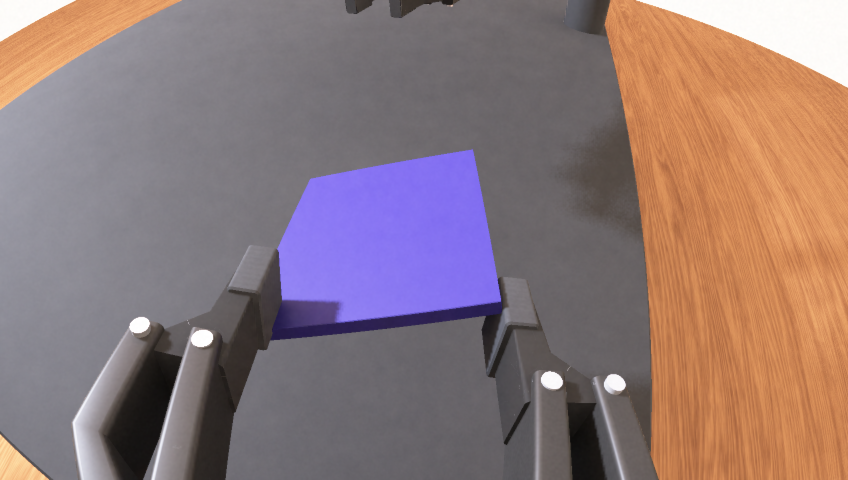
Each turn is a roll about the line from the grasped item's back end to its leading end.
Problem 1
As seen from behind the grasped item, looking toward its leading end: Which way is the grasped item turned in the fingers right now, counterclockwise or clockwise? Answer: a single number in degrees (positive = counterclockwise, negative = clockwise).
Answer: 19
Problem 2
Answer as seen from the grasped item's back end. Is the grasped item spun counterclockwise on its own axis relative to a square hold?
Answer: yes
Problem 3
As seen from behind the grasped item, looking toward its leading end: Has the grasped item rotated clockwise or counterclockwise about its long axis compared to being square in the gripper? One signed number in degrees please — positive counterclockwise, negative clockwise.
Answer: 19
